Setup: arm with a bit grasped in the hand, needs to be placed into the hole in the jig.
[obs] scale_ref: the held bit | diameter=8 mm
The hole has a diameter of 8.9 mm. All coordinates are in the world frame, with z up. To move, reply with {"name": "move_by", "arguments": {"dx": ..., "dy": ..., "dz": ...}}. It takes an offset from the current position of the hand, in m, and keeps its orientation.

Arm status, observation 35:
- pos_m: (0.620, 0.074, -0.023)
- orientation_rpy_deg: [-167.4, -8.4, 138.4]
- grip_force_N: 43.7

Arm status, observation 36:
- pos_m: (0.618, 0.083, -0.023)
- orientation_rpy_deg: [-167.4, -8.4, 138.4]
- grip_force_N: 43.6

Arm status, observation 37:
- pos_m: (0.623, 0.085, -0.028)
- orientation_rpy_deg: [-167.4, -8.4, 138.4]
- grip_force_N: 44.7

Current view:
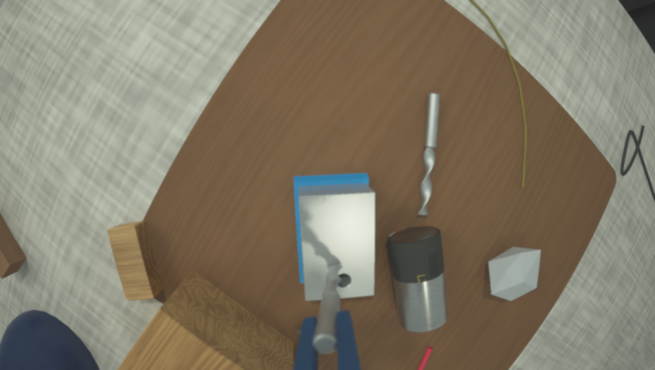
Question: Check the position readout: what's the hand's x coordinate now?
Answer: 0.623
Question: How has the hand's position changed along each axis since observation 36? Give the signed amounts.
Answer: (0.005, 0.002, -0.005)
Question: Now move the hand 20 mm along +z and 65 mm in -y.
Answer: {"name": "move_by", "arguments": {"dx": 0.000, "dy": -0.065, "dz": 0.020}}
